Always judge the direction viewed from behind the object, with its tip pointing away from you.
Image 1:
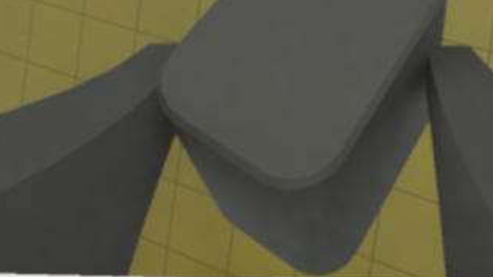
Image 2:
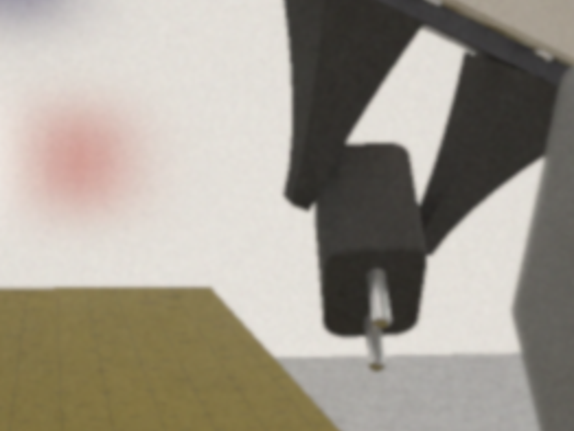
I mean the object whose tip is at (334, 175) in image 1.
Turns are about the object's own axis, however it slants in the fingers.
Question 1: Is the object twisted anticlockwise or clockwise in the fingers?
clockwise
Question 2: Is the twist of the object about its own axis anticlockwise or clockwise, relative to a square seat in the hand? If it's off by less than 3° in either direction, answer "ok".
clockwise
